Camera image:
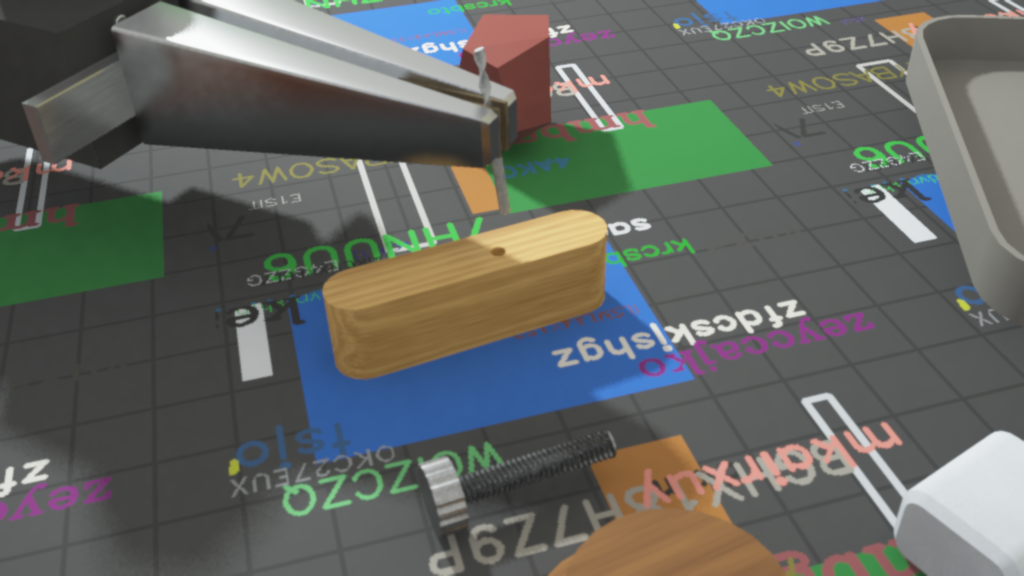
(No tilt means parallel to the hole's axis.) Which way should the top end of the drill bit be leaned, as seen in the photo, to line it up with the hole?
Right
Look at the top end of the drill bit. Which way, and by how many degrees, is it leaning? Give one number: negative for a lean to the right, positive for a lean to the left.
+6°
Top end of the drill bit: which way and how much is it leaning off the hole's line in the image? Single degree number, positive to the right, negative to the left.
-6°
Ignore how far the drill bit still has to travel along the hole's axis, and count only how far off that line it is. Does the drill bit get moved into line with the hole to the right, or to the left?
left
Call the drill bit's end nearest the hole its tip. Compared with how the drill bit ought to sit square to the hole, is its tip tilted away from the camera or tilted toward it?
Toward it
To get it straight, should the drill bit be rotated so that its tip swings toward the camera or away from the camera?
Away from the camera
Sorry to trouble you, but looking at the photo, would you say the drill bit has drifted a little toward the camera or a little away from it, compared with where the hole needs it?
away
